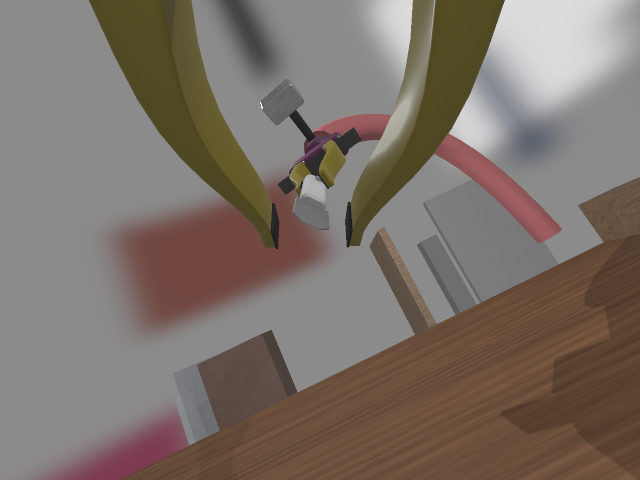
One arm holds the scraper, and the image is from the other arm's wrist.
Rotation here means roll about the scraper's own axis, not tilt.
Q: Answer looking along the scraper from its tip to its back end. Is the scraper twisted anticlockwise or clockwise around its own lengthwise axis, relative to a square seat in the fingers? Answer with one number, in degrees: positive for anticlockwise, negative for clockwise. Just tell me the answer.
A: 27
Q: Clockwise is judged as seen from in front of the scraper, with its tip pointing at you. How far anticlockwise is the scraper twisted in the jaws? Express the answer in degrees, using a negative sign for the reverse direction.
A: 27
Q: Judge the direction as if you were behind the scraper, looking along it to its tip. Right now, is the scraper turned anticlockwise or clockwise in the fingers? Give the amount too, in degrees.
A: 27 degrees clockwise
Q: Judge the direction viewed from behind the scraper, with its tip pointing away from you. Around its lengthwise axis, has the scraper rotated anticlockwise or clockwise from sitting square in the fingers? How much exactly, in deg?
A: 27 degrees clockwise
